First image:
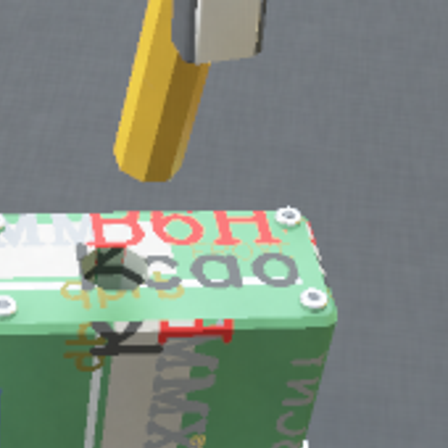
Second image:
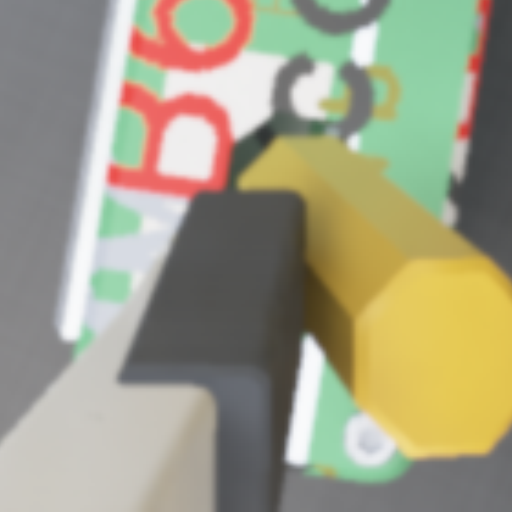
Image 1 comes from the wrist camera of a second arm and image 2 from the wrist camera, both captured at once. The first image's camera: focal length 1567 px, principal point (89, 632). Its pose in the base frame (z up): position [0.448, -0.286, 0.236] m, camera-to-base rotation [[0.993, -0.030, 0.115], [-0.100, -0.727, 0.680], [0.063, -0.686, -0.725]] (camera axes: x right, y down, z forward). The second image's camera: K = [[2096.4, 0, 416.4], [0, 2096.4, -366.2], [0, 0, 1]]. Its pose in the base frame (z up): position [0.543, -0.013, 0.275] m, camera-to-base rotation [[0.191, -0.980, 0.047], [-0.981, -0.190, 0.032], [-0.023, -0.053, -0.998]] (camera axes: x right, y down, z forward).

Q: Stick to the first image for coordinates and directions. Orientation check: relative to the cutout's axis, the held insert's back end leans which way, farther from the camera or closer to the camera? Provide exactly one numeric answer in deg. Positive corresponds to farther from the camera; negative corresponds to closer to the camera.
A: -6
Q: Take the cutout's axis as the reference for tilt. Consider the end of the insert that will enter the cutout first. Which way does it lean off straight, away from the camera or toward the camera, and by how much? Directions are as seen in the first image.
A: Away from the camera, 6°
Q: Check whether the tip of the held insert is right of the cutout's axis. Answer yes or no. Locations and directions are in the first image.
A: Yes
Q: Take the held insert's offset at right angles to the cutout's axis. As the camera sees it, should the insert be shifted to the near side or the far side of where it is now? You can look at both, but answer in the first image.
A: the near side
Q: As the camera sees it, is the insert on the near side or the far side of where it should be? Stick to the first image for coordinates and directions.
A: the far side
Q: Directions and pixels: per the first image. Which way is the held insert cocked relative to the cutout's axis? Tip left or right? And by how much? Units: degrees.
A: Left, 6 deg
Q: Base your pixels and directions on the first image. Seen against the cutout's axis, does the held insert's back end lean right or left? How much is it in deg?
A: Right, 6 deg
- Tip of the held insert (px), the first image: (146, 161)
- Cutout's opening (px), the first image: (115, 267)
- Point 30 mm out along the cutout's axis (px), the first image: (129, 148)
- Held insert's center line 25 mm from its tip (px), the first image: (173, 59)
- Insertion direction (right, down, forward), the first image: [-0.08, 0.60, 0.80]
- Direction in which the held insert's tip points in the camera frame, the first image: [-0.17, 0.50, 0.85]
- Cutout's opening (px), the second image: (291, 181)
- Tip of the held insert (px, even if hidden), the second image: (304, 204)
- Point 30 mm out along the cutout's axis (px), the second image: (301, 254)
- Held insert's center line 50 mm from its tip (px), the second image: (420, 326)
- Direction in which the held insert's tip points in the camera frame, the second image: [-0.22, 0.09, 0.97]
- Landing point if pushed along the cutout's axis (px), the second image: (296, 145)
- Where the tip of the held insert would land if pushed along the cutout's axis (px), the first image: (133, 266)
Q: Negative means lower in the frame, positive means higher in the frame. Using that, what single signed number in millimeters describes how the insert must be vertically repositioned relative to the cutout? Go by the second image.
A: -3.9 mm
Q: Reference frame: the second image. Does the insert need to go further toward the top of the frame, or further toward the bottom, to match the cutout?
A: Further toward the bottom
